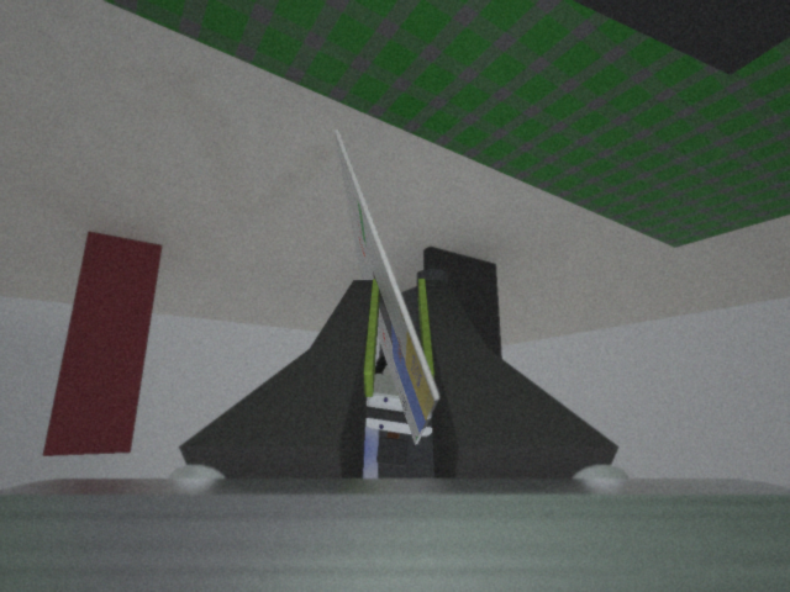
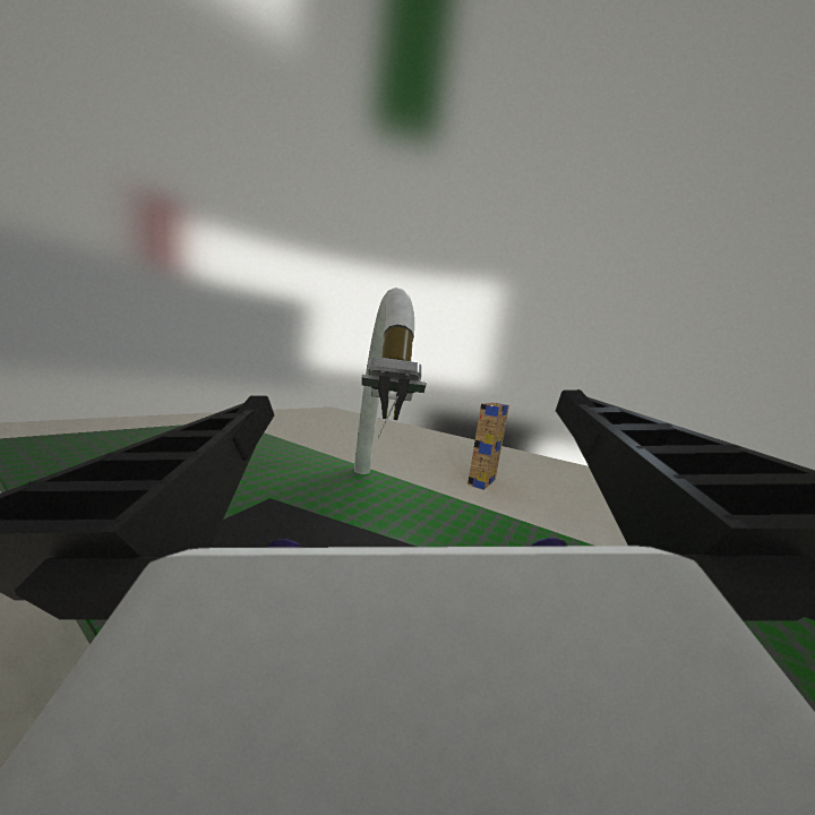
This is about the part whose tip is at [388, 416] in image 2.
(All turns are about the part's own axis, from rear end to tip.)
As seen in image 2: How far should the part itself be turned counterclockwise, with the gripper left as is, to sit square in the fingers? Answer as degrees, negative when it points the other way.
19

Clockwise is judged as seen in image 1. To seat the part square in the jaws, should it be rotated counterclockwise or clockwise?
Clockwise
